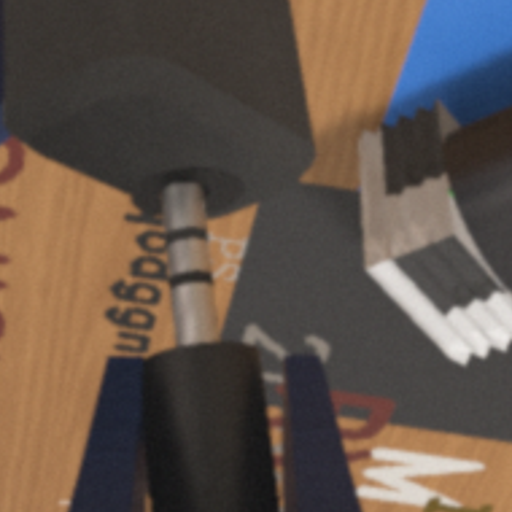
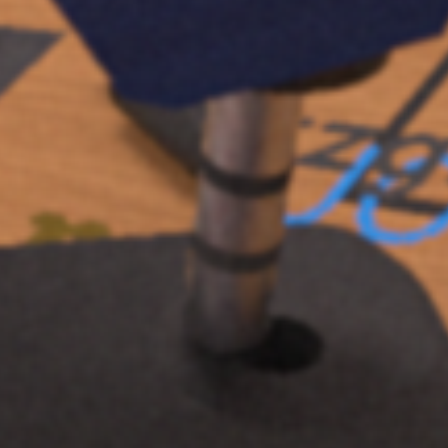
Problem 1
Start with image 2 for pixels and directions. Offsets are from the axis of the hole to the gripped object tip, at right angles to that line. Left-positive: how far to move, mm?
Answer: -2.2 mm
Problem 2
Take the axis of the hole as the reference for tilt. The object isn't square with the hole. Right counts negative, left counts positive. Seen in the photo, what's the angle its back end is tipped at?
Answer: -3°
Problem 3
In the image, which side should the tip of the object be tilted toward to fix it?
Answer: Right
